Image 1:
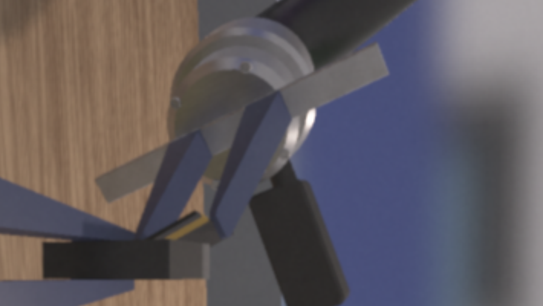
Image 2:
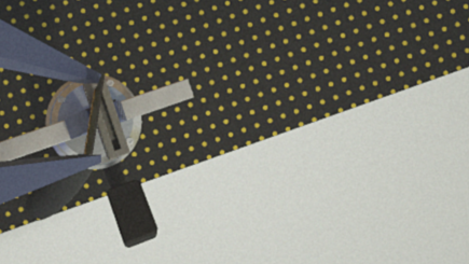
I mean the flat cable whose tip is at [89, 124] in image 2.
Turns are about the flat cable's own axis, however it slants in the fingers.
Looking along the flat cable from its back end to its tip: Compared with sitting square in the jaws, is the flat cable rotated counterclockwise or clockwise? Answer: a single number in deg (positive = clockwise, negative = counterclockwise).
8
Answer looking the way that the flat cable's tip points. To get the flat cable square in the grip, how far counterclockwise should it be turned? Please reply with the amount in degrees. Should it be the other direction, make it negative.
8
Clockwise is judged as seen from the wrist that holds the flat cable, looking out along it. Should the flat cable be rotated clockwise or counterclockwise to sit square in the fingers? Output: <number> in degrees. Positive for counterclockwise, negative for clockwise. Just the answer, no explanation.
8
